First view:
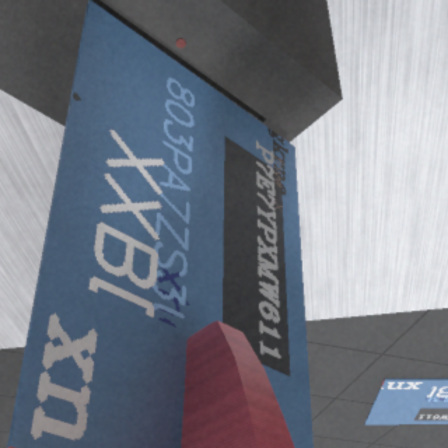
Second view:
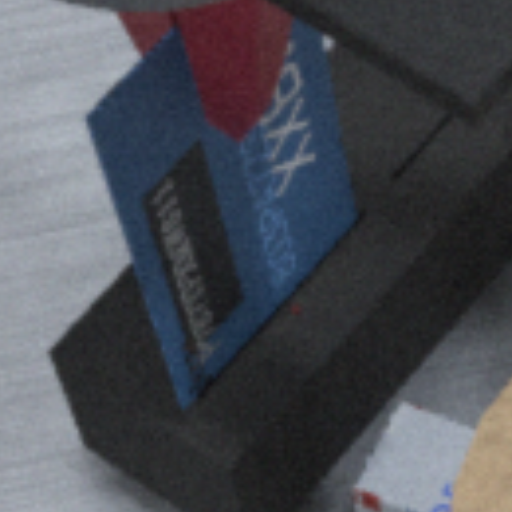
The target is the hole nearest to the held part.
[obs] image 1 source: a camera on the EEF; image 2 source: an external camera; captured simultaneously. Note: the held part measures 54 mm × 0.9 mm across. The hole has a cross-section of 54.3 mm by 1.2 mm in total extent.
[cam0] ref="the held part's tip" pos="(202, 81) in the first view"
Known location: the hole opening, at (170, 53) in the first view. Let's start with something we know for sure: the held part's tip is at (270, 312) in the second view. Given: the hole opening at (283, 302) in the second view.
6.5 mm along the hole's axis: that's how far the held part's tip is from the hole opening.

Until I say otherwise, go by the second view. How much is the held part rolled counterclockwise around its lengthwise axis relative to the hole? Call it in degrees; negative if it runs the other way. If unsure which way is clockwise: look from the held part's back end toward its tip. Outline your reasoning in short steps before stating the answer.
Across its tip, its midline runs from (187, 403) to (351, 223)
Matched to the hole, that would run from (188, 404) to (350, 223)
So it's rolled about 0°
Final answer: 0

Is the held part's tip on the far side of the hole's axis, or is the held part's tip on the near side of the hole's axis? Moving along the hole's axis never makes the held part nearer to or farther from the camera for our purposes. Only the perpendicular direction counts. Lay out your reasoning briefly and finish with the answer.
The second view: tip at (270, 312), hole at (283, 302)
The first view: tip at (202, 81), hole at (170, 53)
Let g be the gap along the axis, d the offset away from the second view's camera, and s the offset to the right in the second view
s ≈ -2.8 mm
In the second view it looks -1.5 mm out along the axis: 0.56 g + 0.83 d = -1.5
In the first view it looks 6.6 mm across the axis (right is positive): -0.97 d - 0.23 s = 6.6
Solving: g = 6.4 mm, d = -6.1 mm
Final answer: Near side

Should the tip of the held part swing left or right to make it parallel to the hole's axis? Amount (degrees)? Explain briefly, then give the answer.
Tip at (270, 312)
50 mm back along its center line: (229, 149)
If it were straight, that would be at (236, 153)
The difference has a component of 6.4 px left
At about 5.68 px/mm, that's 6.4 / 5.68 = 1.1 mm
Its back end leans asin(1.1 / 50) = 1° that way, so its tip points right
Final answer: Left, 1°

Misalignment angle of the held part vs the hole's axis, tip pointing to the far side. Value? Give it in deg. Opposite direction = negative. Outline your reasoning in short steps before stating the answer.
If it were straight, the held part would be seen about 34° from end-on
It's seen about 35° from end-on
Its back end leans 35 - 34 = 1° to the far side, so its tip points to the near side
Final answer: -1

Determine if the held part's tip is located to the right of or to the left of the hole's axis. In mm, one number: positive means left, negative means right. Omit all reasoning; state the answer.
2.8

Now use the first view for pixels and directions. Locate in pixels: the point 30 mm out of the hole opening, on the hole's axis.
(166, 157)

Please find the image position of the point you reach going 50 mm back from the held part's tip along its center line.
(194, 284)

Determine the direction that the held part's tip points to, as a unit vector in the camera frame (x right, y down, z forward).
[0.03, -0.86, 0.50]

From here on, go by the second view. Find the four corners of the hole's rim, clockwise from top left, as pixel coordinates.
(360, 211), (364, 214), (203, 395), (198, 392)

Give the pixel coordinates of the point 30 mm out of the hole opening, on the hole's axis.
(264, 212)

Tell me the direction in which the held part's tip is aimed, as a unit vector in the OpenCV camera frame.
[0.02, 0.39, 0.92]

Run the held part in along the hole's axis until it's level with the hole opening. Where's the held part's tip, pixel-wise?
(274, 330)

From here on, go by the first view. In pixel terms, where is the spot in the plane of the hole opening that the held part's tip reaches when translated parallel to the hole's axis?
(202, 61)
